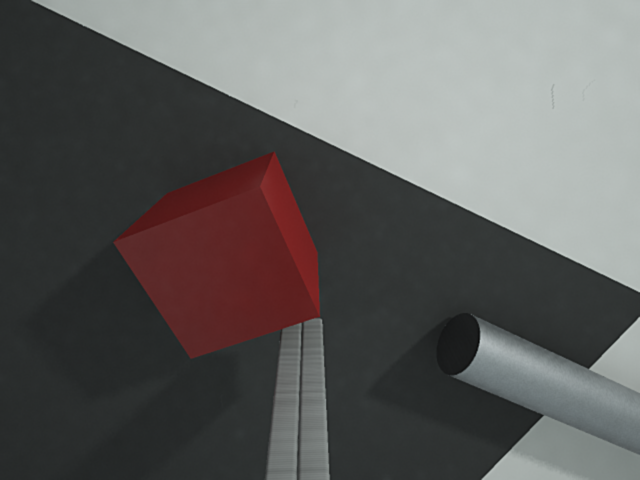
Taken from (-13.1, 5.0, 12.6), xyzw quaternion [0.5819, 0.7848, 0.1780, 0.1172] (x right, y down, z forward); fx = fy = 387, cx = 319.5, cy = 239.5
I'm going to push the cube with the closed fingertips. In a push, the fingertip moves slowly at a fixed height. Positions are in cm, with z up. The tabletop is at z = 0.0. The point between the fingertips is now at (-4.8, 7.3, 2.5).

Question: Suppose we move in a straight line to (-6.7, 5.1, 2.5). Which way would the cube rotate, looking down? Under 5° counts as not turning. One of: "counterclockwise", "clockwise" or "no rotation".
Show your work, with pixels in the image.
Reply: The push goes from (303, 348) to (253, 284).
In the image, it goes mostly up.
The center of mass is at (235, 248). Projected to the push's height, it's at (232, 255).
The push's line passes through the center of mass.
Pushing up, through the center of mass, slides it with almost no turn.
Answer: no rotation

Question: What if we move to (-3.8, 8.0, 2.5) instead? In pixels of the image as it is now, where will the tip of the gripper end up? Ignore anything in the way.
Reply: (316, 375)
